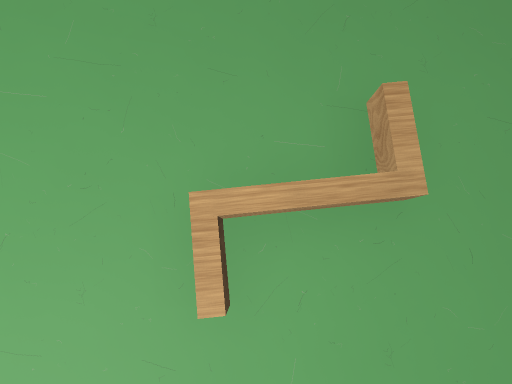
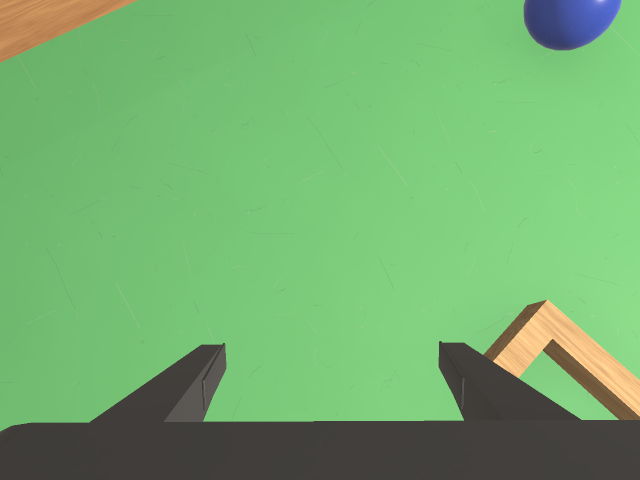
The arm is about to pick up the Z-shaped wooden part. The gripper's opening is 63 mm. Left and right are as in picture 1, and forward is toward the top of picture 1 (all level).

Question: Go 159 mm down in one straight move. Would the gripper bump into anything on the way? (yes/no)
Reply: yes
